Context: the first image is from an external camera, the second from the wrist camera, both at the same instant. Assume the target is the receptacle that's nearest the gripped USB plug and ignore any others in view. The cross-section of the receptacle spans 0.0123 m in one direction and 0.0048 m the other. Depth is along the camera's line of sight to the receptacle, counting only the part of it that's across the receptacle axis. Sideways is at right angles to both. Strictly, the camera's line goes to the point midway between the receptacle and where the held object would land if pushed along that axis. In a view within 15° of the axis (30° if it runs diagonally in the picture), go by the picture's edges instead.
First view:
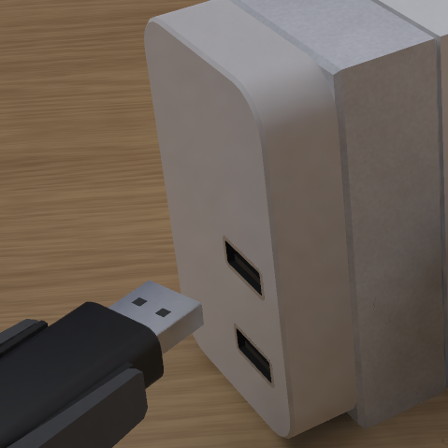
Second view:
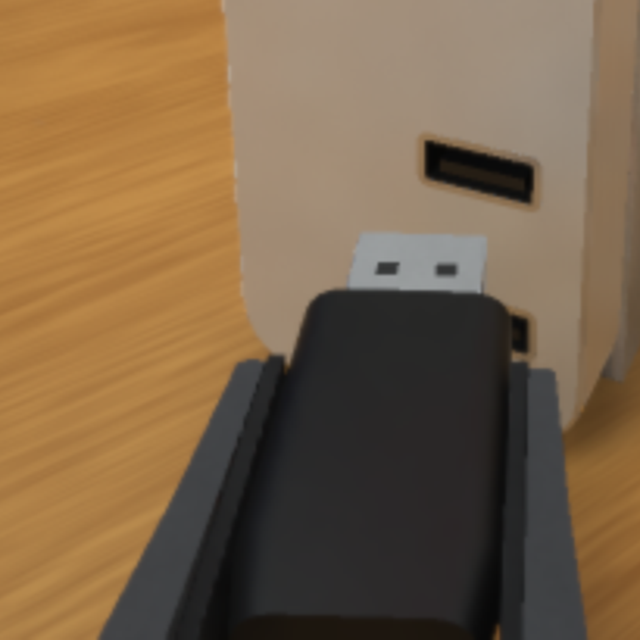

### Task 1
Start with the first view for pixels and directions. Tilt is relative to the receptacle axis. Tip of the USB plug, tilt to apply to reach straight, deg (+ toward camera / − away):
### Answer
18°

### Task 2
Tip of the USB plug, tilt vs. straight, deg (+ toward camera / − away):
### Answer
-18°

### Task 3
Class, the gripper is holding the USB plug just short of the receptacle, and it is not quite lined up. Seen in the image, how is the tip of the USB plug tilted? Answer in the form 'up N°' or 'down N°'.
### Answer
up 11°

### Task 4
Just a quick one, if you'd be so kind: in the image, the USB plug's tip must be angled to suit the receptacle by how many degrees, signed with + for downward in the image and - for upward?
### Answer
+11°

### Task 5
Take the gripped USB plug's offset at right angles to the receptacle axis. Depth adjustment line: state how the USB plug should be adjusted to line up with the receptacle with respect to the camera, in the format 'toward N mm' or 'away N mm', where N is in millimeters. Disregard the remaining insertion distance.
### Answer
toward 1 mm

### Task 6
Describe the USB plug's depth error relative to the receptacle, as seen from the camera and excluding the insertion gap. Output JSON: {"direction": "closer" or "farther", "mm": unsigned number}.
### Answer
{"direction": "farther", "mm": 1}
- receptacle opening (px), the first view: [243, 267]
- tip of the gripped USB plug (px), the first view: [176, 301]
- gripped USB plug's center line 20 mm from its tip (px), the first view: [88, 364]
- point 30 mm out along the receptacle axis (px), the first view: [77, 333]
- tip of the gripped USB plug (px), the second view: [423, 253]
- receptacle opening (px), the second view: [478, 171]
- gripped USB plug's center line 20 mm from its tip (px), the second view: [398, 403]
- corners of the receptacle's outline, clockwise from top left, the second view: [424, 138], [533, 164], [532, 205], [424, 178]
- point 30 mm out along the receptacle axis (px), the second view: [327, 358]
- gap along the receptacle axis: 13 mm
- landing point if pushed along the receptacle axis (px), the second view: [477, 184]
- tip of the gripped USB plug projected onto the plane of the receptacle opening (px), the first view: [244, 274]
